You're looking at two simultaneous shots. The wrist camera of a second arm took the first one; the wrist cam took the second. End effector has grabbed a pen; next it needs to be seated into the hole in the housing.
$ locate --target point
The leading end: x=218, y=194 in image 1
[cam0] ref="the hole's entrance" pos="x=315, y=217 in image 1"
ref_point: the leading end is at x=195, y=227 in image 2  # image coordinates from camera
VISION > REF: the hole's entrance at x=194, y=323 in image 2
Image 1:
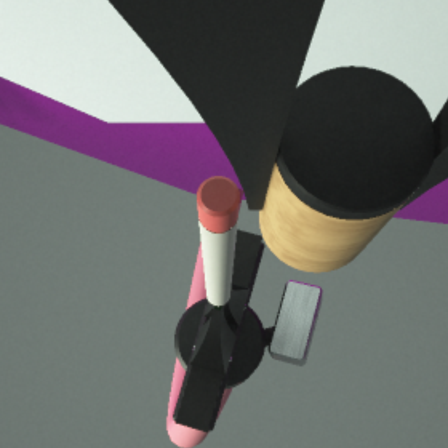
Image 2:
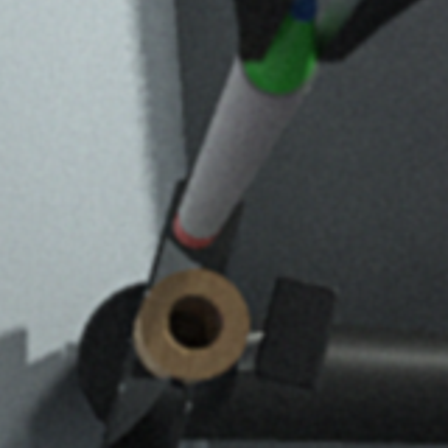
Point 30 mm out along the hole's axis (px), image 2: x=206, y=310
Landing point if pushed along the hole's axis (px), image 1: x=218, y=194
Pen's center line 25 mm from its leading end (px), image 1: x=218, y=227
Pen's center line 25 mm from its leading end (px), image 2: x=205, y=207
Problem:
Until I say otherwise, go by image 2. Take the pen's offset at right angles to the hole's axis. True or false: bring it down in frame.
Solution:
True
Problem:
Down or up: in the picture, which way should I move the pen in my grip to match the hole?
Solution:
down
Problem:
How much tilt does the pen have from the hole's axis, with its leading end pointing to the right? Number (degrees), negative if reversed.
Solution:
0
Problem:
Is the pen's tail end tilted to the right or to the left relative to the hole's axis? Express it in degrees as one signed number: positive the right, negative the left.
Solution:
0
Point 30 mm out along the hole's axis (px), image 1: x=298, y=252
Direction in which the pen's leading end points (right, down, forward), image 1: [-0.02, -0.21, -0.98]
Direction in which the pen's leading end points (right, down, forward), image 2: [0.02, 0.19, 0.98]
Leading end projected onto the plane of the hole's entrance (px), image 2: x=195, y=227
